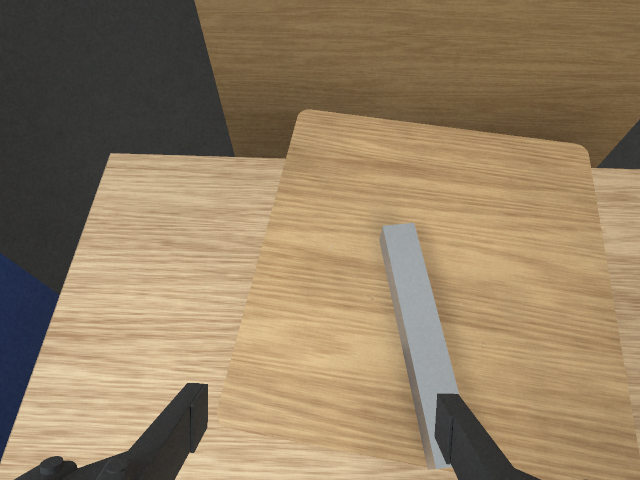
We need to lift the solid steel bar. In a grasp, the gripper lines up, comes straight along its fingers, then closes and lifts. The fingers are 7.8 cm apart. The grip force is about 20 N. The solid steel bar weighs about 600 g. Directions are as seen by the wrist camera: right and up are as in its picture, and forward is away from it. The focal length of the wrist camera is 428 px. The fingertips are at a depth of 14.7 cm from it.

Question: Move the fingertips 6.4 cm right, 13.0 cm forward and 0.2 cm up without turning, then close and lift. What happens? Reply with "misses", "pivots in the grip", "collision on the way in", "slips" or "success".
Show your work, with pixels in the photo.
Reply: Open fingertips: (359, 325) and (480, 329)
Their height above the table: 2.0 cm
Way in: clear.
The fingers overlap it by 0.6 cm from their tips.
Width at the pads: 2.4 cm
Once gripped, the pads press on it about 10° from head-on.
Weight: about 600 g
Center of mass: (420, 333)
The pads can hold that.
Answer: success

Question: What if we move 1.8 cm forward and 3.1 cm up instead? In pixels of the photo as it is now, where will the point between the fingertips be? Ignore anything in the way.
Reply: (321, 312)

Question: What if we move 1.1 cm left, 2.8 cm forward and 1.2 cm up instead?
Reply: (293, 353)

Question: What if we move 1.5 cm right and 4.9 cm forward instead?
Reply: (353, 367)

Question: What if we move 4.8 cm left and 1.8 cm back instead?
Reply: (160, 434)

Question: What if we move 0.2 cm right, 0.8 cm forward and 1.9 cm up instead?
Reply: (327, 348)

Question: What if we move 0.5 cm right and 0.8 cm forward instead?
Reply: (334, 401)
